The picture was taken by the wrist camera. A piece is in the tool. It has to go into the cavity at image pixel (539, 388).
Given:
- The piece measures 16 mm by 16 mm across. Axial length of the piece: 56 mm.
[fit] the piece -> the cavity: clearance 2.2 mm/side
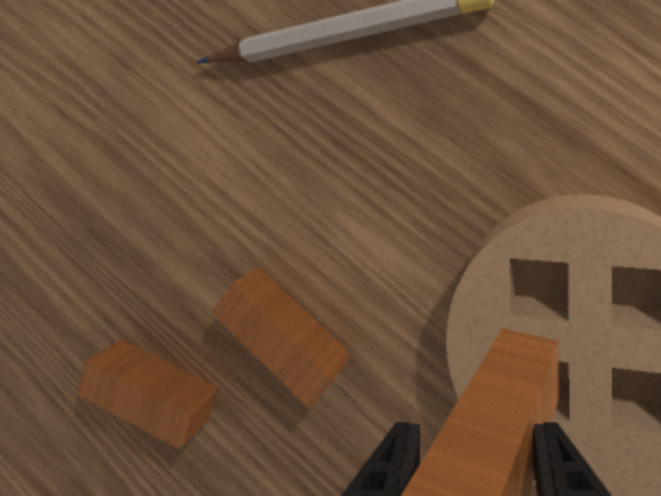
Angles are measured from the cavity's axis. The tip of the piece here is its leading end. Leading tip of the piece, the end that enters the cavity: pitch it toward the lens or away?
Away

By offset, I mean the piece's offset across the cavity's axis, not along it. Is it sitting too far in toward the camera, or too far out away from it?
Too far in toward the camera

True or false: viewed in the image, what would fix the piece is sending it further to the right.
True

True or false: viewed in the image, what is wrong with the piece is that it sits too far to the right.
False

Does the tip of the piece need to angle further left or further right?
Further left
